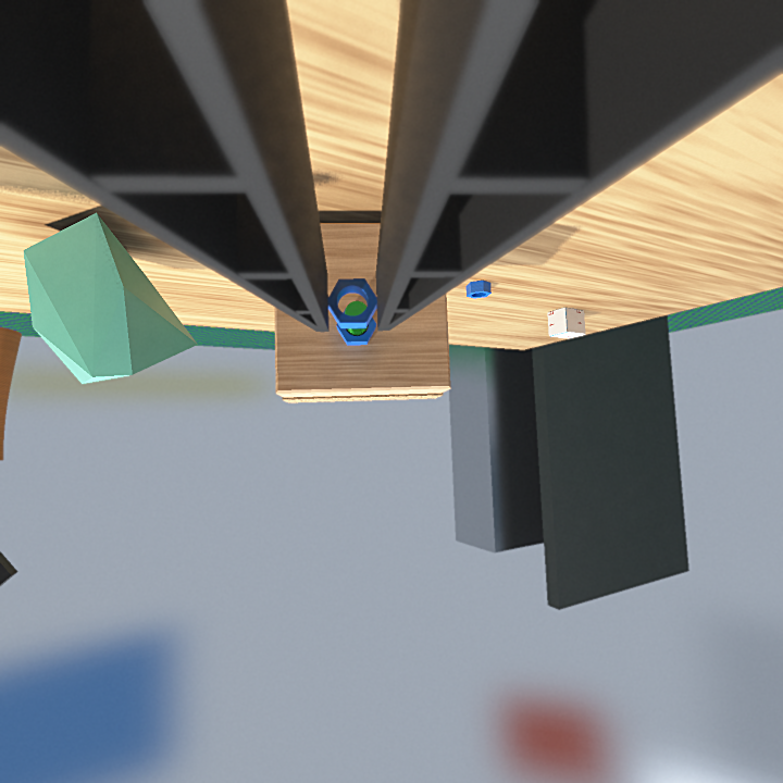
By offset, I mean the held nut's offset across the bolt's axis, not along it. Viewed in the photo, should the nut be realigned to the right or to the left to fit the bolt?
Right
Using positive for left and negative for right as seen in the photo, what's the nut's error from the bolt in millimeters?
+1.3 mm
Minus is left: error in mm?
-1.3 mm
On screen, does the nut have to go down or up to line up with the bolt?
Up
